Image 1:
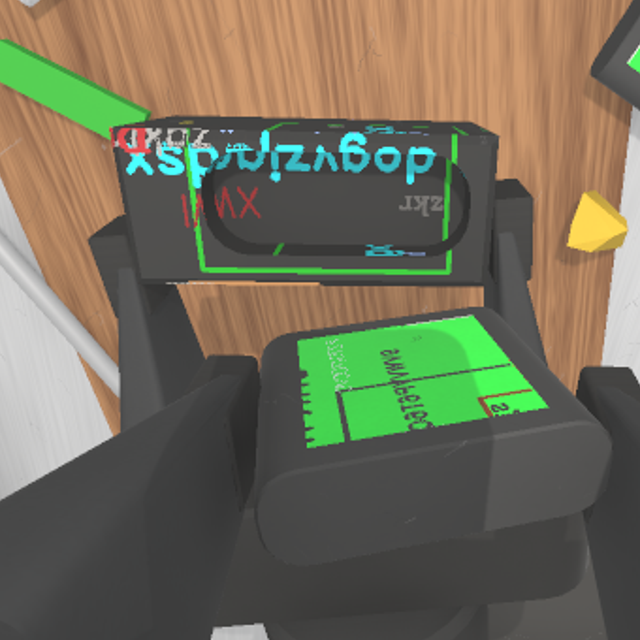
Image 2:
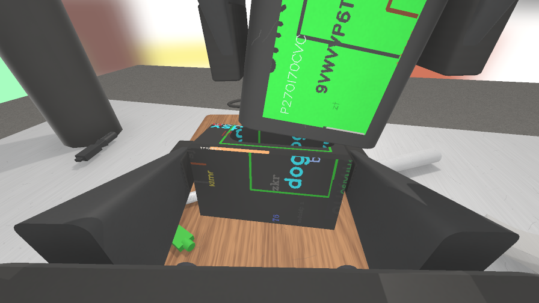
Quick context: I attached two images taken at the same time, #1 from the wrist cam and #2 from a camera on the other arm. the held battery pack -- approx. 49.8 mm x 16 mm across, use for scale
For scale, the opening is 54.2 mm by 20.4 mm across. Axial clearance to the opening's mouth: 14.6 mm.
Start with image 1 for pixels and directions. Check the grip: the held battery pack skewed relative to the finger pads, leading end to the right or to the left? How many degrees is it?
Left, 12 degrees
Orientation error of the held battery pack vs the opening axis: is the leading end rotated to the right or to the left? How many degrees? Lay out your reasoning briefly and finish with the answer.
Leading end at (386, 355)
30 mm back along its center line: (416, 429)
If it were straight, that would be at (387, 430)
The difference has a component of 28.3 px to the right
At about 6.22 px/mm, that's 28.3 / 6.22 = 4.5 mm
Its back end leans asin(4.5 / 30) = 9° that way, so its leading end points to the left
Final answer: Left, 9 degrees
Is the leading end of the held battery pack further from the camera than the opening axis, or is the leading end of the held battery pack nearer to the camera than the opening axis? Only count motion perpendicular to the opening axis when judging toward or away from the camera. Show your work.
Image 1: leading end at (386, 355), opening at (337, 206)
Image 2: leading end at (306, 130), opening at (281, 136)
Let g be the gap along the axis, d the offset away from image 1's camera, and s the offset to the right in image 1
s ≈ 12.8 mm
In image 1 it looks 23.6 mm out along the axis: 0.19 g + 0.95 d - 0.25 s = 23.6
In image 2 it looks 2.6 mm out along the axis: 0.92 g - 0.4 d - 0.06 s = 2.6
Solving: g = 14.7 mm, d = 25.3 mm
Final answer: Further
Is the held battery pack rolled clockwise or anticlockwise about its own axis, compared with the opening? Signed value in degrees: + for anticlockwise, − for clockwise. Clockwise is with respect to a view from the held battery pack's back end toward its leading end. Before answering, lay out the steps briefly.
Across its leading end, its midline runs from (264, 374) to (502, 338)
Matched to the opening, that would run from (263, 362) to (501, 349)
So it's rolled about 6° anticlockwise
Final answer: 6
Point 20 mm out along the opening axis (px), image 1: (330, 227)
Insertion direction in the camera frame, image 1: [-0.04, -0.46, 0.89]
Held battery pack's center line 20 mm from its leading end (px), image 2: (323, 73)
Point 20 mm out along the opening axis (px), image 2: (284, 97)
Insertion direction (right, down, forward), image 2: [-0.03, 0.88, 0.47]
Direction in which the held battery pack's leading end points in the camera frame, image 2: [-0.18, 0.86, 0.48]
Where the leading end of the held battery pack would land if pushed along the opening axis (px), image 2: (302, 164)
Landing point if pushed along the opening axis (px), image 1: (386, 329)
